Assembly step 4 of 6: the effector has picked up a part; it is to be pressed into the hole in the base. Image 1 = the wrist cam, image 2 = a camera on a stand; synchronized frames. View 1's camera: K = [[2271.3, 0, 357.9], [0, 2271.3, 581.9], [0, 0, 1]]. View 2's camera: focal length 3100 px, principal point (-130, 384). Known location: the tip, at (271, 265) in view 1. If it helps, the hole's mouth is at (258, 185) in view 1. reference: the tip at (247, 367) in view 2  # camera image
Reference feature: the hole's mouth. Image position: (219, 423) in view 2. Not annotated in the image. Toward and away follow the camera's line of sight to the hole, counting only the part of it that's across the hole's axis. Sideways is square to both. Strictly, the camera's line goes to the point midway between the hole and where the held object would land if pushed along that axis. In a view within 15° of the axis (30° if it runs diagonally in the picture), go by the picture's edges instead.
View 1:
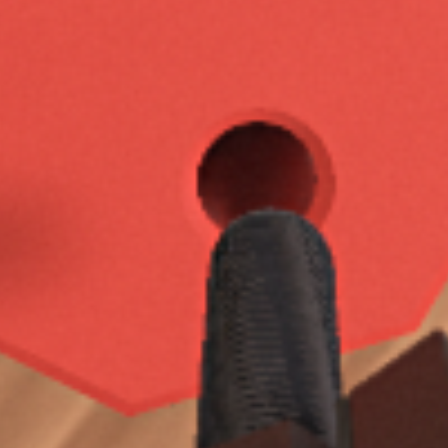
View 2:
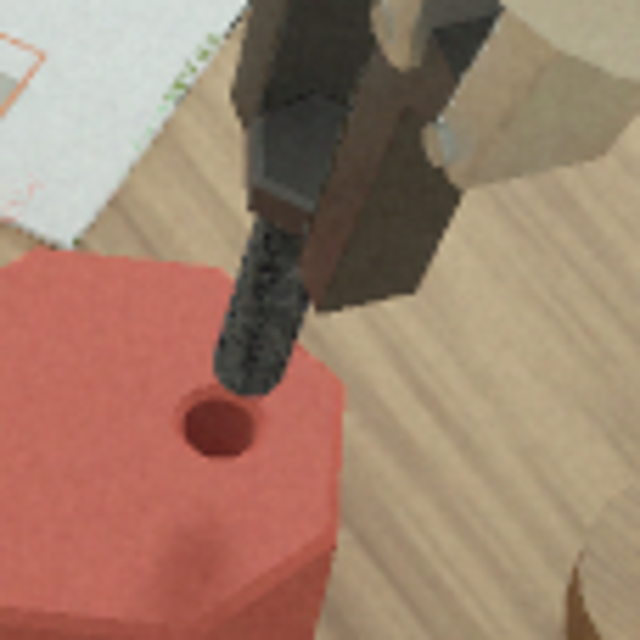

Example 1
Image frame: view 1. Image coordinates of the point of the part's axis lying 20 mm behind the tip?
(270, 366)
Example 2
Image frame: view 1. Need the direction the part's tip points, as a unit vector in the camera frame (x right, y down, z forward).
[-0.03, -0.48, 0.88]
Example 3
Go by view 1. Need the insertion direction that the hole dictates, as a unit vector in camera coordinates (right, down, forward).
[-0.15, -0.40, 0.91]
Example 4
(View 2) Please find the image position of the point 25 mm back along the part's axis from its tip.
(278, 275)
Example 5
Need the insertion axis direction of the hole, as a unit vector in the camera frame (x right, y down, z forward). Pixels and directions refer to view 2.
[-0.01, 0.58, 0.81]
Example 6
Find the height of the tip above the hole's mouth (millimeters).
15.4
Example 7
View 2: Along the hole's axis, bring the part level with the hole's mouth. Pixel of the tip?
(235, 432)
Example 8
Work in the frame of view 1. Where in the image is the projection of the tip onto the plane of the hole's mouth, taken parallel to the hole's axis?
(250, 215)
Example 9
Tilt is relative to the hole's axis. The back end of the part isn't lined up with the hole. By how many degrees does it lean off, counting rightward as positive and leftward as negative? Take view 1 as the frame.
-8°
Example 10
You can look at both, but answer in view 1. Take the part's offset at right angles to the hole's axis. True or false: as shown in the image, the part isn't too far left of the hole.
False
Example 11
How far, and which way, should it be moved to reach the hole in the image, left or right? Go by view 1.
1.6 mm right
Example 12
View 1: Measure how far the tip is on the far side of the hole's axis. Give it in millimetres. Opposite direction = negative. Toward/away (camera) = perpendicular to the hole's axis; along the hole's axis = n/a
2.1
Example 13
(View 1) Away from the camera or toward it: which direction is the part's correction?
Toward the camera.
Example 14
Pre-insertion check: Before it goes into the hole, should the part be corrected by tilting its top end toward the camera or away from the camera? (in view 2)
Its top end should be tilted 8° away from the camera.
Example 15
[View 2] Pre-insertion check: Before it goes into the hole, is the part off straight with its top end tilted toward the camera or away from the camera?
Its top end is tilted 8° toward the camera.
